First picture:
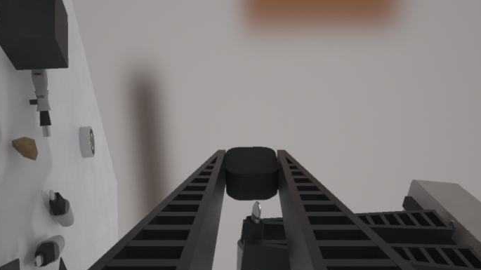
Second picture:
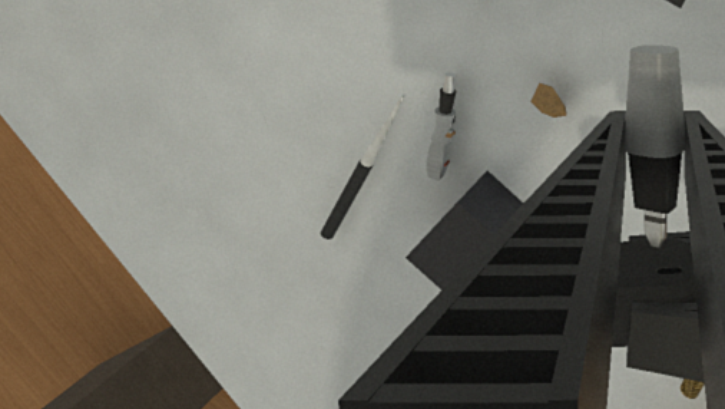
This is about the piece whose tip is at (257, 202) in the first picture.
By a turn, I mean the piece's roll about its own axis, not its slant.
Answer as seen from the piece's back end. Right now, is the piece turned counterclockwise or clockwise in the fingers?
Clockwise
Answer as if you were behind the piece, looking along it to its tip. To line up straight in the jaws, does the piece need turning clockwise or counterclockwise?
Counterclockwise
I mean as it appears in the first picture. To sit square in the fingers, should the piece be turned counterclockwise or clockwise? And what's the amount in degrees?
Clockwise, 27°
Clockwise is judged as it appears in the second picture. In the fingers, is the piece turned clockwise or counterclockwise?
Clockwise
